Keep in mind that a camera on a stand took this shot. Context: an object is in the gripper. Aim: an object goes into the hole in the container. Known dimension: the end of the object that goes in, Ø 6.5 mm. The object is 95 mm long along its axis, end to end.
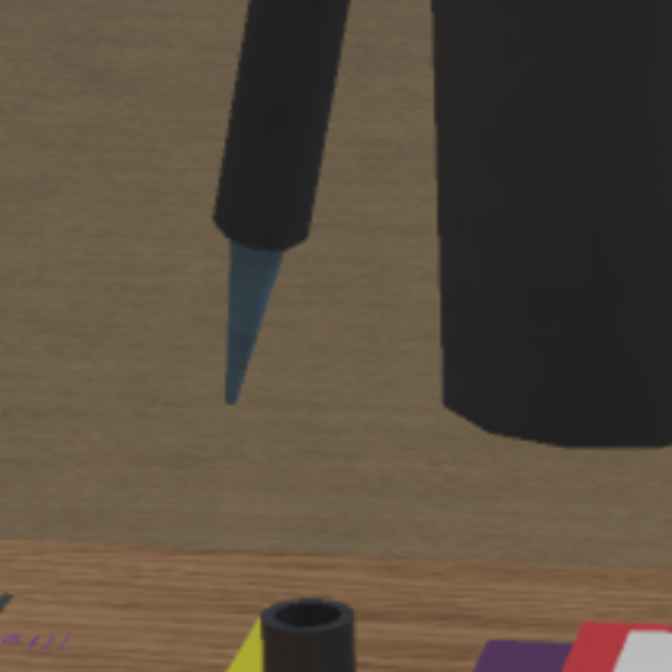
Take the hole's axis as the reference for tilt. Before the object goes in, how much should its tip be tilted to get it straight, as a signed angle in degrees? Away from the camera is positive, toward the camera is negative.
-9°
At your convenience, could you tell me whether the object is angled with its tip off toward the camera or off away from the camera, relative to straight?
Away
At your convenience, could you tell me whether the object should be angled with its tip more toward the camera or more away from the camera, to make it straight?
Toward
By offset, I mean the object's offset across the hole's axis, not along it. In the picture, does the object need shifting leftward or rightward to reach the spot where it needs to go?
It needs shifting rightward.
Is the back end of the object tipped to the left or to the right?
right
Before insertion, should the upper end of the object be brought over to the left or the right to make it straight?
left
